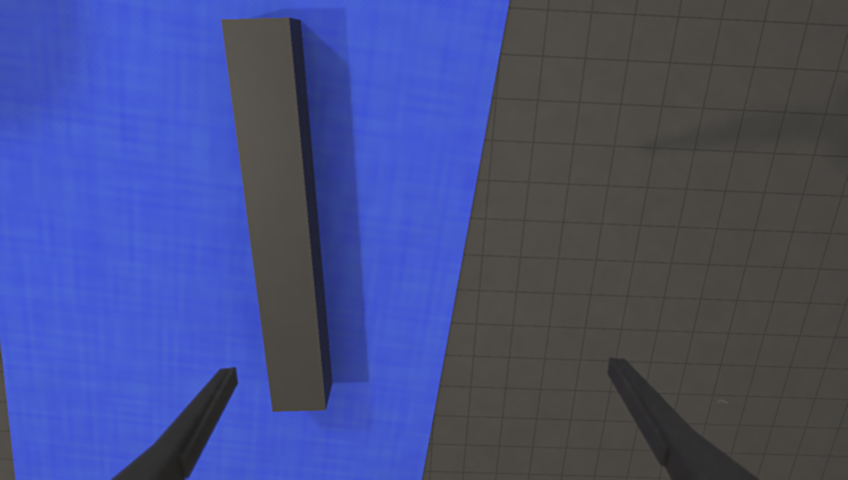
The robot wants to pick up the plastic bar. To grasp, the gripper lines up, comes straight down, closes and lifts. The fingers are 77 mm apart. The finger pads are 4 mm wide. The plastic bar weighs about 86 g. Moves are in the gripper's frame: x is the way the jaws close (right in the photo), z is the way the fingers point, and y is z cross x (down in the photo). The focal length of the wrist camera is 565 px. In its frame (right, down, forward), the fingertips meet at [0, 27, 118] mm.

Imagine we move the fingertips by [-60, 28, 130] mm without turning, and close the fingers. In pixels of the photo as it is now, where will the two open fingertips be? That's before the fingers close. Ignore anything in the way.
[195, 269] and [370, 265]

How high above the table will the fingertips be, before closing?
14 mm

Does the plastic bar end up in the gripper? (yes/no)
yes
